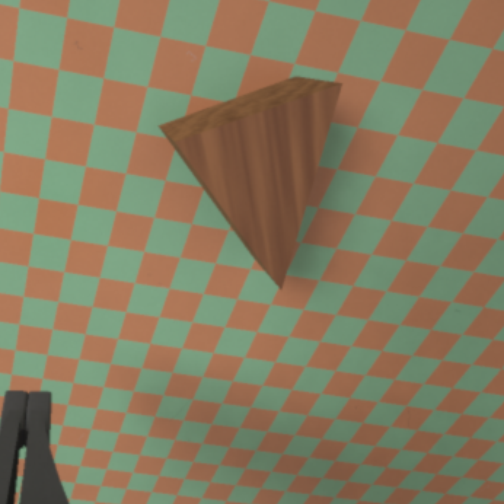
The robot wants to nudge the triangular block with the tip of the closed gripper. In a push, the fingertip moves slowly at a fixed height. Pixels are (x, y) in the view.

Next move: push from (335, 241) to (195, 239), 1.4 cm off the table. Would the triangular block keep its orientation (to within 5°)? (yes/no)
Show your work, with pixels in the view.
In the view, it goes mostly left.
The center of mass is at (249, 169).
The push's line passes below the center of mass.
Pushing left, below the center of mass, turns it clockwise.
Answer: no
